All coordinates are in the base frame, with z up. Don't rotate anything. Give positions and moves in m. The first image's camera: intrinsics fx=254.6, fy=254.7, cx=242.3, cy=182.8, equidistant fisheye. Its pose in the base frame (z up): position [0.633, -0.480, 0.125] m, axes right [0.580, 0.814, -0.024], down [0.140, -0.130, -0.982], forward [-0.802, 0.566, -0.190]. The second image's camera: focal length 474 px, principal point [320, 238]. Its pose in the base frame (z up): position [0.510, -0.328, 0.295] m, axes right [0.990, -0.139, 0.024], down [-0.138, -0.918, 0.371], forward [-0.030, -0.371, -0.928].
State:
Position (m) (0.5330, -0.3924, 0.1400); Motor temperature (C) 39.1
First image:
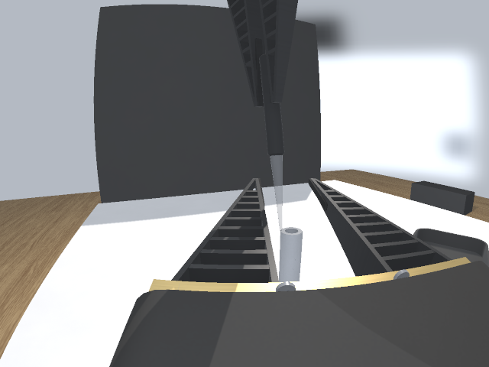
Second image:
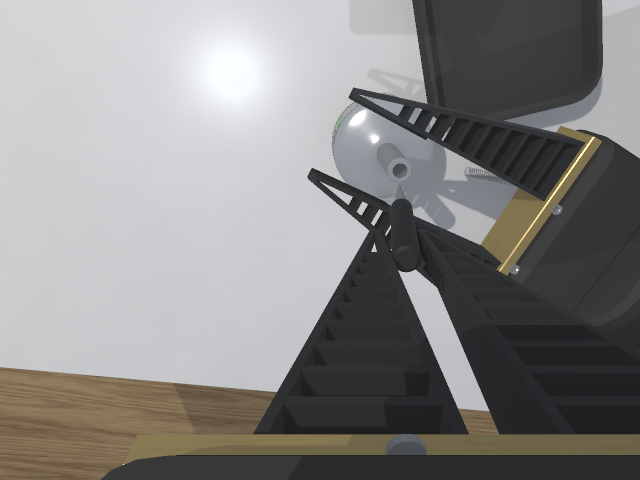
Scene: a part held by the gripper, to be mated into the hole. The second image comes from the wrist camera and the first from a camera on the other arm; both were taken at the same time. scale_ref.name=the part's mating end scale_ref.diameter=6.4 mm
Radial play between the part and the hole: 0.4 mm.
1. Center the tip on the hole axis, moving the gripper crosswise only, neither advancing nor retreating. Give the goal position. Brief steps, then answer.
Now at (0.5330, -0.3924, 0.1400)
Move by (0.0012, 0.0068, 0.0000)
x: 0.5330 + 0.0012 = 0.5342
y: -0.3924 + 0.0068 = -0.3856
z: 0.1400 + 0.0000 = 0.1400
So: (0.5342, -0.3856, 0.1400)
